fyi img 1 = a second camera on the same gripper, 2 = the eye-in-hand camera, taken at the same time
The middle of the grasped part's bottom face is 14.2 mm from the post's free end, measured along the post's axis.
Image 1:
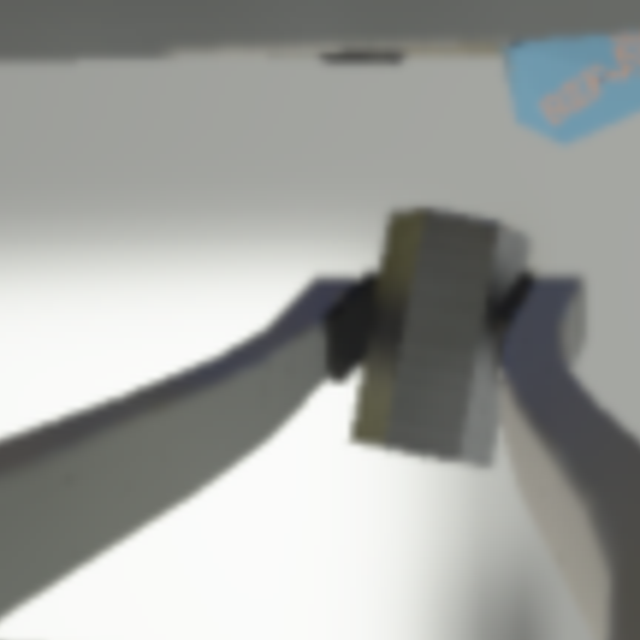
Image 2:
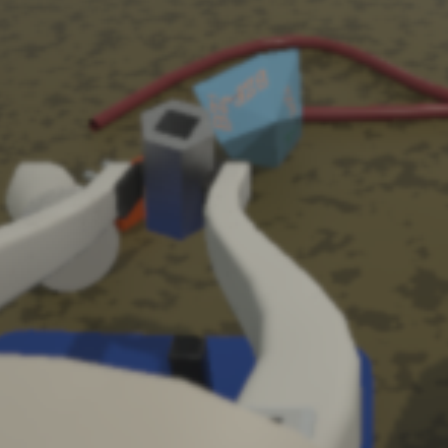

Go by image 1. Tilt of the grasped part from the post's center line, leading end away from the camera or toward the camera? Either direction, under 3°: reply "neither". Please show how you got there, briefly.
If it were straight, the grasped part would be seen about 92° from end-on
It's seen about 81° from end-on
Its tail end leans 92 - 81 = 11° toward the camera, so its leading end points away from the camera
So: away
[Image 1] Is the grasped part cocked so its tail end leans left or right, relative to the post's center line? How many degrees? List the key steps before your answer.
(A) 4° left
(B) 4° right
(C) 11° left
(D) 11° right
Leading end at x=461, y=223
20 mm back along its center line: x=424, y=428
If it were straight, that would be at x=464, y=429
The difference has a component of 40.4 px left
At about 10.34 px/mm, that's 40.4 / 10.34 = 3.9 mm
Its tail end leans asin(3.9 / 20) = 11° that way, so its leading end points right
So: C
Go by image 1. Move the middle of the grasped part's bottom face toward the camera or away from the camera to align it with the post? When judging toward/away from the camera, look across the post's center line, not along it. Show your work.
Image 1: leading end at x=461, y=223, post at x=362, y=64
Image 2: leading end at x=176, y=215, post at x=186, y=344
Let g be the gap along the axis, d the offset away from image 1's camera, and s the offset to the right in image 1
s ≈ 8.9 mm
In image 1 it looks 15.3 mm out along the axis: 1.0 g + 0.06 d = 15.3
In image 2 it looks 24.8 mm out along the axis: 0.77 g + 0.56 d + 0.3 s = 24.8
Solving: g = 14.1 mm, d = 20.1 mm
So: toward
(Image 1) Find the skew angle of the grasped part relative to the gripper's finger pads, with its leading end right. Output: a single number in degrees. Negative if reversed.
9
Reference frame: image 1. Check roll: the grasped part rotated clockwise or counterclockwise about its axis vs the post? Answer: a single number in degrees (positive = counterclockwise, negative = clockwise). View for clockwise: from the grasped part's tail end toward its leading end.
-13
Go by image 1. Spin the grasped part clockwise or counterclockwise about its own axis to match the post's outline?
counterclockwise
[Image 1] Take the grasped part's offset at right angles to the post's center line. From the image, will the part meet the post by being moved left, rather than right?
Yes
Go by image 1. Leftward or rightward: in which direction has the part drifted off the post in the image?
Rightward
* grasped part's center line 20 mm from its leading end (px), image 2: x=177, y=135
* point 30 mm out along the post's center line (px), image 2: x=166, y=202
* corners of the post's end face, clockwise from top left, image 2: x=174, y=335, x=203, y=335, x=198, y=354, x=169, y=353
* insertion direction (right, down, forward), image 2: [0.00, 0.88, 0.48]
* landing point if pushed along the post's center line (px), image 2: x=184, y=275
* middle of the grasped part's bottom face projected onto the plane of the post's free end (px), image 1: x=460, y=75
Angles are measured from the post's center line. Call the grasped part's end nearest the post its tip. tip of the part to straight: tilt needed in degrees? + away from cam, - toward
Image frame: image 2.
-15°
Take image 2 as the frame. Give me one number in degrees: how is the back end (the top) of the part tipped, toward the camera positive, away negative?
+15°
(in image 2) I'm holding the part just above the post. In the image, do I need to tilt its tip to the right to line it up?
Yes
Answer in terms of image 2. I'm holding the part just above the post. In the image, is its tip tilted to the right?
No
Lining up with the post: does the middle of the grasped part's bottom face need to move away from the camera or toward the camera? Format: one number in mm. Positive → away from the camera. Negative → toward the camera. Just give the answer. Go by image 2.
-21.9
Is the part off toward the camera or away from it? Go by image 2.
away
